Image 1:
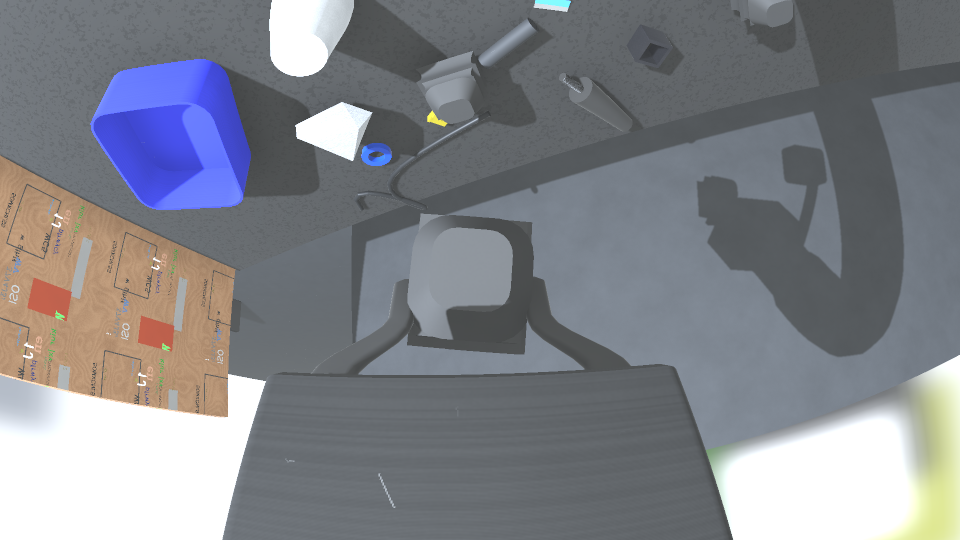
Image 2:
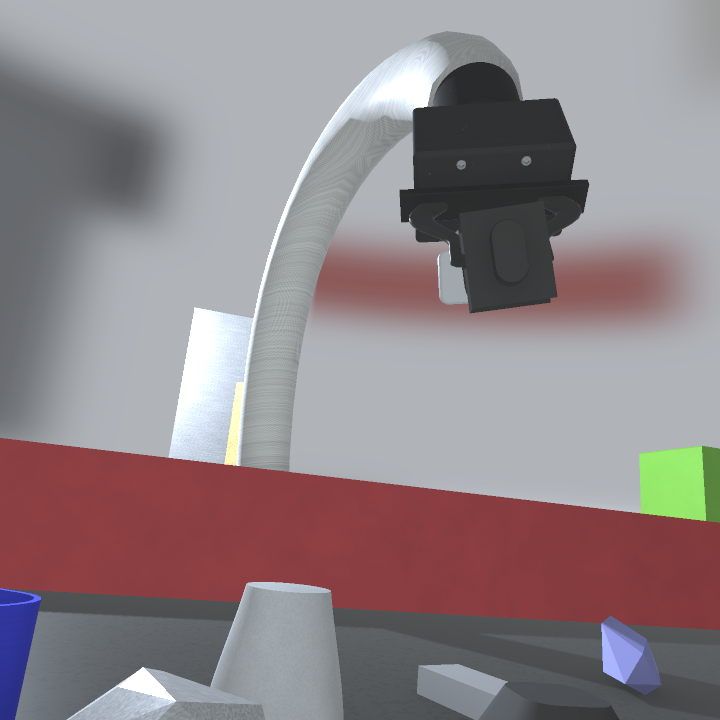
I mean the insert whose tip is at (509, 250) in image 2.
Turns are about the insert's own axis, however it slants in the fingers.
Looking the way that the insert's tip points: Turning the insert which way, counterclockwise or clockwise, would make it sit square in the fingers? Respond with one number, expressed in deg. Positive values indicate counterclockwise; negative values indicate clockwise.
+6

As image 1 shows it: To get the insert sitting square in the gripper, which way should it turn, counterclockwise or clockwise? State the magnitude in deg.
counterclockwise, 6°

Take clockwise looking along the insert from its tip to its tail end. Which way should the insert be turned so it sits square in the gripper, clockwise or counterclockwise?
clockwise

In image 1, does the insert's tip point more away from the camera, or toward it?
away
